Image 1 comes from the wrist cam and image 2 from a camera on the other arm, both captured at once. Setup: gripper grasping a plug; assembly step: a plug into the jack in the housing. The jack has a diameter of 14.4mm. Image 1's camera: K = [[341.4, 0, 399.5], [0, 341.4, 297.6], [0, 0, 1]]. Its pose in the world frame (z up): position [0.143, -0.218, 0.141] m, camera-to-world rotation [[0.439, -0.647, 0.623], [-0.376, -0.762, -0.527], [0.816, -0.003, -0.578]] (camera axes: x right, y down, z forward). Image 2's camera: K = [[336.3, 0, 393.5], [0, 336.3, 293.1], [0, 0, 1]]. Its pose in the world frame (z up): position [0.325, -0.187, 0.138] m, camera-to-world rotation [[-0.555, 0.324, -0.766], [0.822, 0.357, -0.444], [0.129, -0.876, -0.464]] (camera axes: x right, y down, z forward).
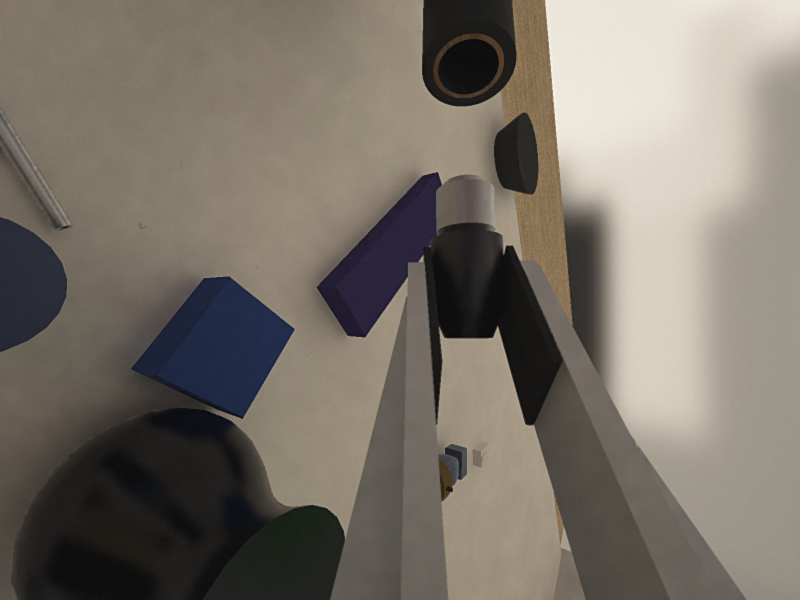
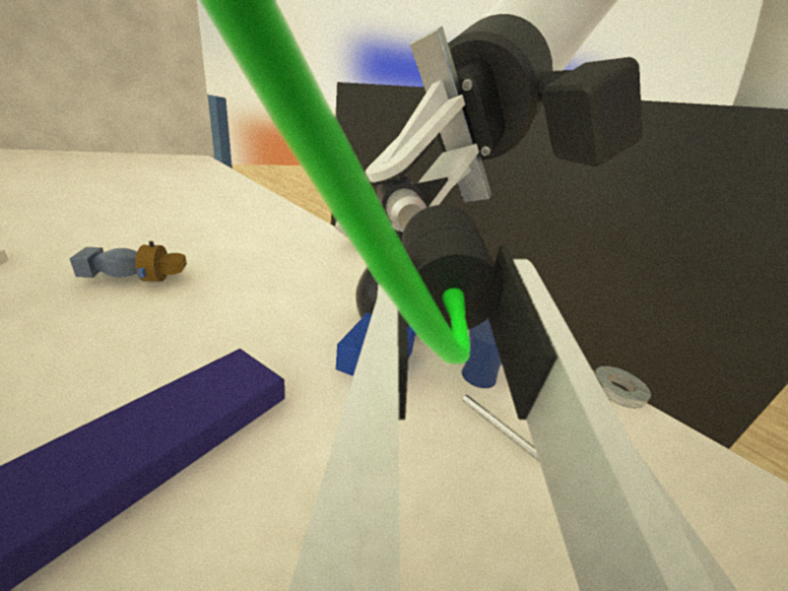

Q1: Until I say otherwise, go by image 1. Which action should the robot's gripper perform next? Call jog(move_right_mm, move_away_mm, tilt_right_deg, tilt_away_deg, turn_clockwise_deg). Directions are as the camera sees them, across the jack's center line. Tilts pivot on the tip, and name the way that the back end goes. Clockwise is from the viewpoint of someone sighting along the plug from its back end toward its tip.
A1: jog(1.5, -8.0, 0, -11, 0)
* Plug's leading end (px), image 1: (464, 183)
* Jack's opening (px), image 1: (468, 68)
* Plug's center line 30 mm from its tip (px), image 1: (467, 307)
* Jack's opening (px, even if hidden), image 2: (439, 241)
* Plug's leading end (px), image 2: (410, 216)
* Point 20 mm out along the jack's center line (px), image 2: (433, 214)
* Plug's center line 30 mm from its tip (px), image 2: (395, 193)
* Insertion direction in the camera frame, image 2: [0.00, 0.58, -0.81]
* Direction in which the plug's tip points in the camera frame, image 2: [0.18, 0.53, -0.83]
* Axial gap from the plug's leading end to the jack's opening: 26.3 mm
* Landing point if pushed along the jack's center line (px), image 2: (414, 251)
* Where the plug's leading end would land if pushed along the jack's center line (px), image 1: (462, 97)
